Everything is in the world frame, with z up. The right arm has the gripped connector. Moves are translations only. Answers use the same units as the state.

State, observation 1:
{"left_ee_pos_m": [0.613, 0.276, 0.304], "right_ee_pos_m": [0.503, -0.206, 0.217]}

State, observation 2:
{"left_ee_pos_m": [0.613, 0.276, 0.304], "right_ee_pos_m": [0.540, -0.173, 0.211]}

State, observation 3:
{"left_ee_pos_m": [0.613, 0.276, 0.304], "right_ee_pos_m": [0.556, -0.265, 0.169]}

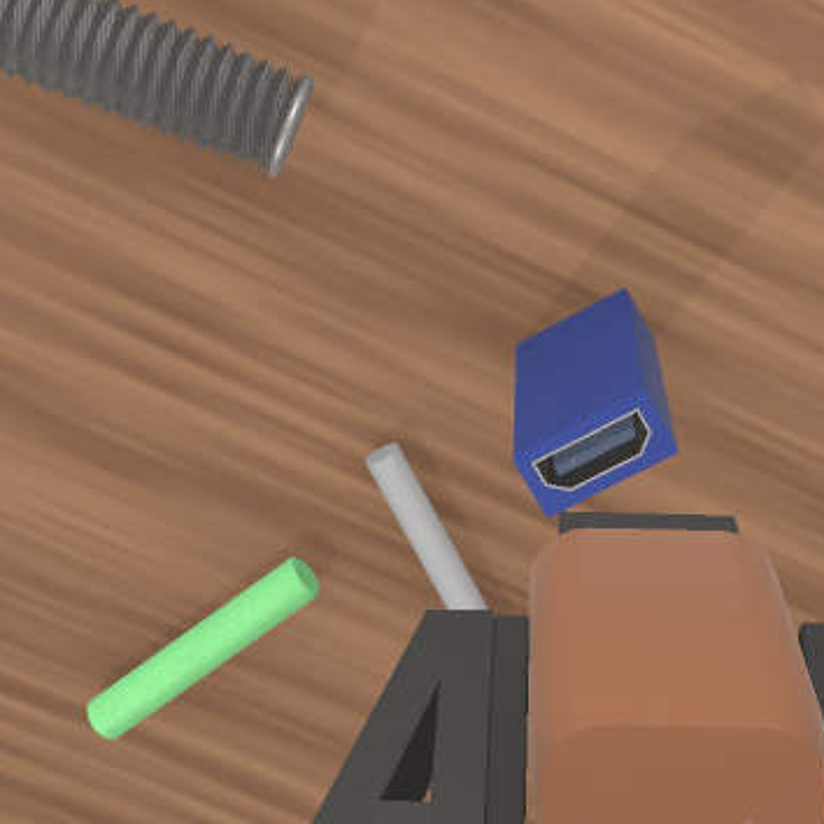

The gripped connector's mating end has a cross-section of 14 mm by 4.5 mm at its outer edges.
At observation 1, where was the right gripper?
[0.503, -0.206, 0.217]

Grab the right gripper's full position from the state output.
[0.556, -0.265, 0.169]
